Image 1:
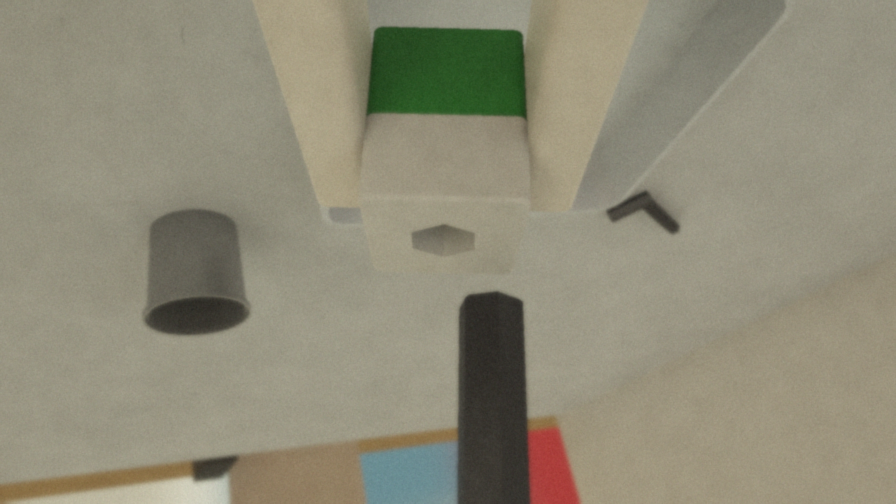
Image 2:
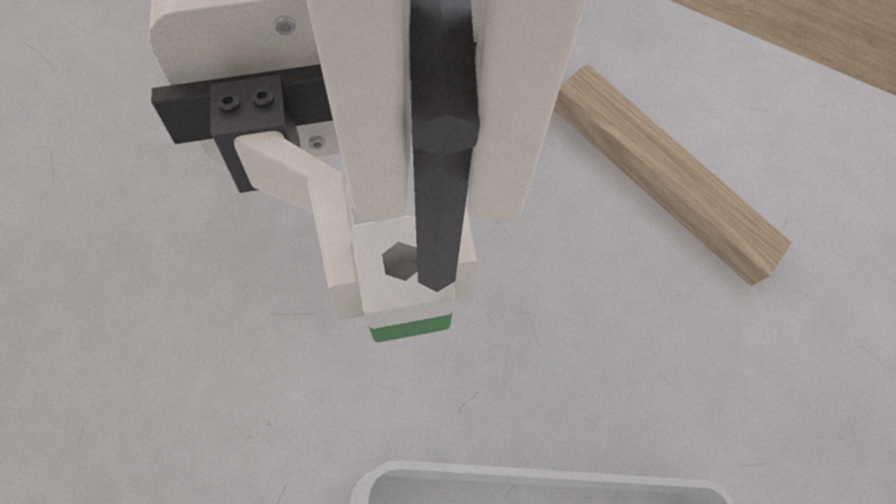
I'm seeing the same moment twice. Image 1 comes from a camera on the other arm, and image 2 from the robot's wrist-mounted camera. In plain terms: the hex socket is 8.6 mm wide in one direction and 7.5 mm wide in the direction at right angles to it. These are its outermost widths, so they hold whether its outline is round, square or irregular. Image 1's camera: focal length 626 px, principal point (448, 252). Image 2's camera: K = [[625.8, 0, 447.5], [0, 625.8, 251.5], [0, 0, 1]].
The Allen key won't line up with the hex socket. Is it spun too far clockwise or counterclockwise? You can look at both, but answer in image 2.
It's spun 8.9° too far clockwise.

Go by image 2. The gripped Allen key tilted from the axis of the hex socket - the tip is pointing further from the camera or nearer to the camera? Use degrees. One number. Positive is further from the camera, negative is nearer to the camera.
0.0

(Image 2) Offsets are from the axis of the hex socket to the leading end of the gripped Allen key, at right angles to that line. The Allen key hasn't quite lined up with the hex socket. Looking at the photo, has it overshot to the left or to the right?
It has overshot to the right.

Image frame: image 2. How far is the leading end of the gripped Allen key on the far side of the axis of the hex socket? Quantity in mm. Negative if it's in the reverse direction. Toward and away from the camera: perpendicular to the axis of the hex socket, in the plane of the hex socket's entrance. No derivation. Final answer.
-5

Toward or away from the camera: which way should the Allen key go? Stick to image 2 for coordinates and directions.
Away from the camera
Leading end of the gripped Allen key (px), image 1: (490, 301)
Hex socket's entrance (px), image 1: (443, 241)
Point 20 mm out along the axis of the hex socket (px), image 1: (440, 414)
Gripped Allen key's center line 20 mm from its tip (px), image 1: (492, 475)
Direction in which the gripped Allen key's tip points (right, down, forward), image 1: [0.02, -0.90, 0.43]
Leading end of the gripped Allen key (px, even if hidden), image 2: (436, 272)
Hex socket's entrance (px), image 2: (401, 261)
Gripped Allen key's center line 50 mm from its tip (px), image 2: (442, 127)
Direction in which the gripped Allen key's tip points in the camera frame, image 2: [-0.03, 0.36, 0.93]
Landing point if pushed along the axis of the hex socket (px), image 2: (435, 281)
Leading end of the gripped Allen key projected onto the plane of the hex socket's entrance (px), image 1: (489, 261)
